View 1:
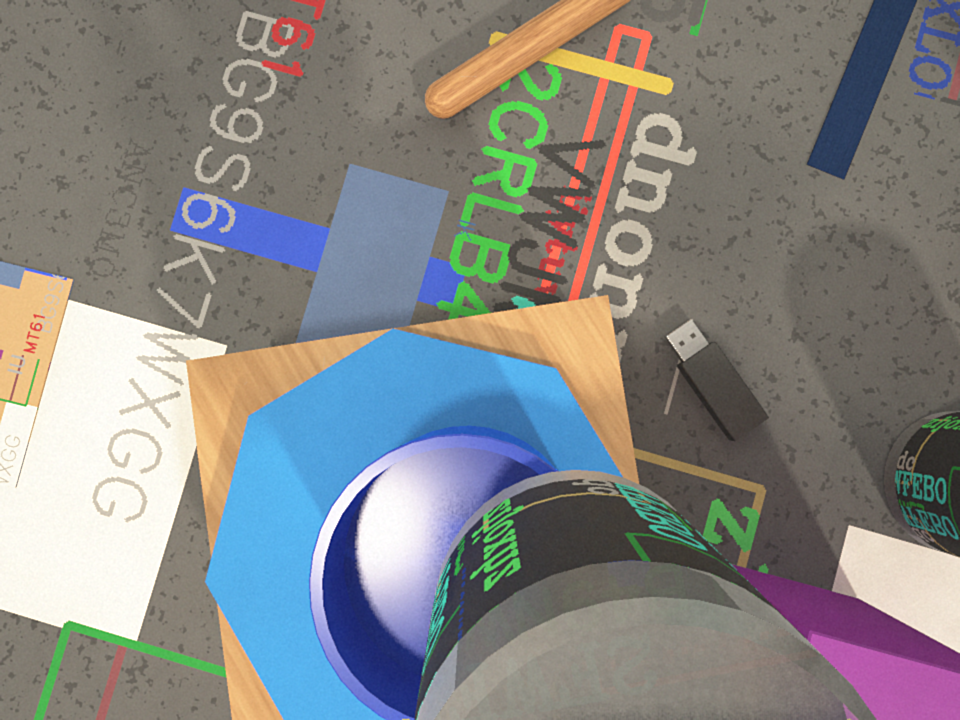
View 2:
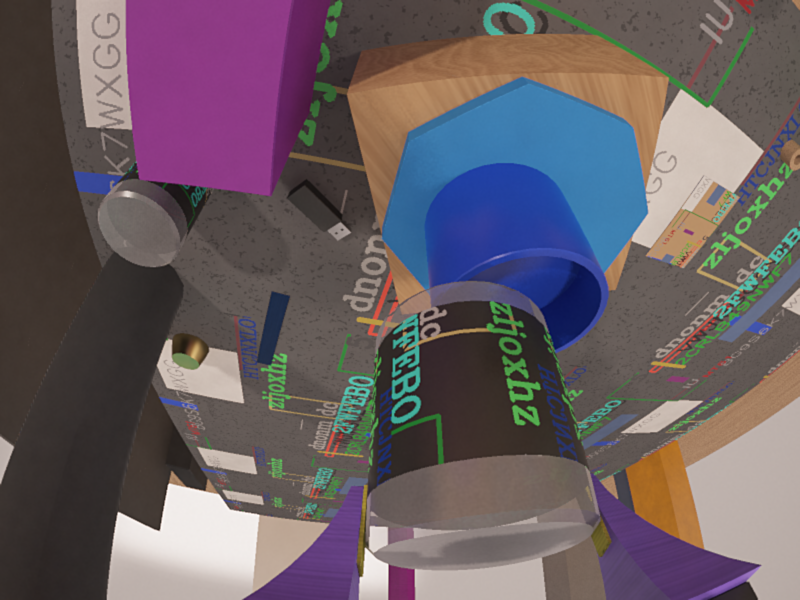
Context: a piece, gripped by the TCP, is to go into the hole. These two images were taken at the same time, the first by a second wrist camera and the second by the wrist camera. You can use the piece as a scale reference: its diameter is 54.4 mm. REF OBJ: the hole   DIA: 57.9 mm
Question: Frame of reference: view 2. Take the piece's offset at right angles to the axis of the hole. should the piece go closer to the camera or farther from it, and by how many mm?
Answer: farther from the camera, 8 mm

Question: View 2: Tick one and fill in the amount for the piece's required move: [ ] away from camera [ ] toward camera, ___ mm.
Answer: Away from camera, 8 mm

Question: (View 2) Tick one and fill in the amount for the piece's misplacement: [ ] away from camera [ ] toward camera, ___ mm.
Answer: Toward camera, 8 mm

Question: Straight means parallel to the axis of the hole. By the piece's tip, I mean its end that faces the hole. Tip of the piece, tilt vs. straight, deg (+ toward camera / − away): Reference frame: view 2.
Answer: -7°

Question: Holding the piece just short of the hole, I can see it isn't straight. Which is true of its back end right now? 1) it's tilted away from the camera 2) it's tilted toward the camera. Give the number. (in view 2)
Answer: 2

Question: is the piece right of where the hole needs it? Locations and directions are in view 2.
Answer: no

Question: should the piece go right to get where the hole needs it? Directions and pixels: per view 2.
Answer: yes
